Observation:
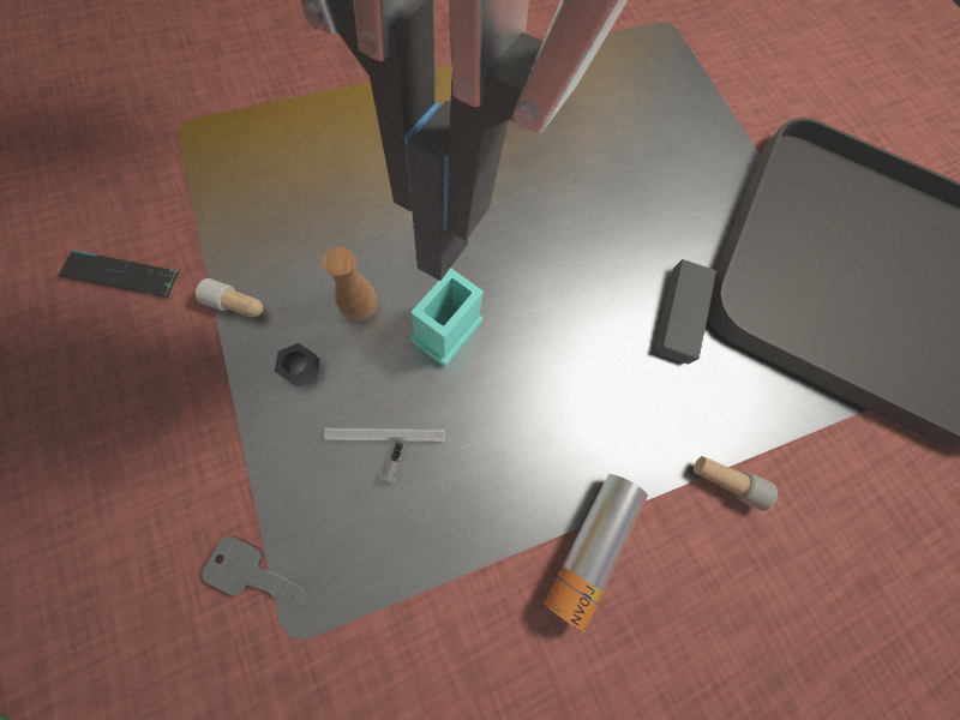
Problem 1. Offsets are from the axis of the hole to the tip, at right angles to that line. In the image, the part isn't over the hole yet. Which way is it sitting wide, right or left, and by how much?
Left, 2.5 mm
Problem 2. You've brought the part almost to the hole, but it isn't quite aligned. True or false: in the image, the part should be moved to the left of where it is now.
False
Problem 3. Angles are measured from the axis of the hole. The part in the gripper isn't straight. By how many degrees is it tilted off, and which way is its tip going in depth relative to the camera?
4°, tip toward the camera
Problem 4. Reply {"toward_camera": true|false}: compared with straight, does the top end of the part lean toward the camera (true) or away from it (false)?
{"toward_camera": false}
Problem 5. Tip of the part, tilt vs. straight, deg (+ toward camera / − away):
4°
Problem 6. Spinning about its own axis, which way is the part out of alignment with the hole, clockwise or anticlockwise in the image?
It's out anticlockwise.
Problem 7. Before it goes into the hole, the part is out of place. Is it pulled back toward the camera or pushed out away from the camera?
Pushed out
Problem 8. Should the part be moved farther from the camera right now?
No
